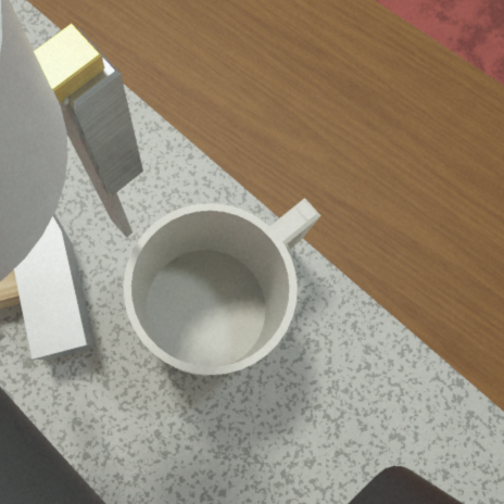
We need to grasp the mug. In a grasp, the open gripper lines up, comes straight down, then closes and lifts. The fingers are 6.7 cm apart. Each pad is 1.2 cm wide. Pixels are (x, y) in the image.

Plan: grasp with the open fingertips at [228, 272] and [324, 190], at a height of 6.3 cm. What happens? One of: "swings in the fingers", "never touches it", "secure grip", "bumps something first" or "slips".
secure grip
